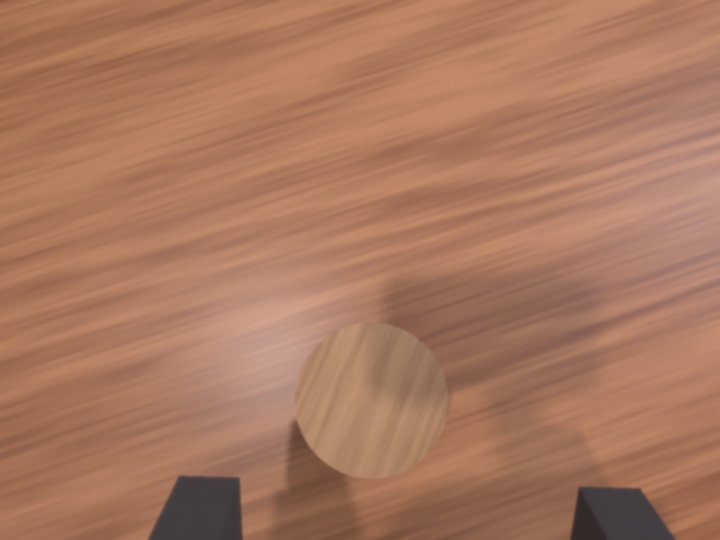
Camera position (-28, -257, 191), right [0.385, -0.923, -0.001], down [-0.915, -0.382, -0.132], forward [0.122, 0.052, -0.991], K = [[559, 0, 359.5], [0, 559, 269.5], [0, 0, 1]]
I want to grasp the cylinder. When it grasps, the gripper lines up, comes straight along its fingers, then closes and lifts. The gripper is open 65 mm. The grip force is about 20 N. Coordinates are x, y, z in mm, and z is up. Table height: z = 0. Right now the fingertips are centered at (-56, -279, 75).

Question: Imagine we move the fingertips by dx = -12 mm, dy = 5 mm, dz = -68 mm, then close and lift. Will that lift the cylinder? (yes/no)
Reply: no

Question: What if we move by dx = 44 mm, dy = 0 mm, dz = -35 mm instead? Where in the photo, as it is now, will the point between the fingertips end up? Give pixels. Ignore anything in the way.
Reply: (455, 323)

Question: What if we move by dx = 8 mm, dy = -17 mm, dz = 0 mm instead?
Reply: (503, 517)

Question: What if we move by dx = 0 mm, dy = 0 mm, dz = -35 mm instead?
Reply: (395, 479)

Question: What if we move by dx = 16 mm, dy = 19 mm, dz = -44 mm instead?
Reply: (351, 389)

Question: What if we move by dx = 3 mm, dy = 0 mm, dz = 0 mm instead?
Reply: (412, 506)

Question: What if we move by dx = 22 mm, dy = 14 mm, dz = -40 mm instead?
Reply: (378, 377)

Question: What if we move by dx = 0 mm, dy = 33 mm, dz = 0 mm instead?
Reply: (252, 454)
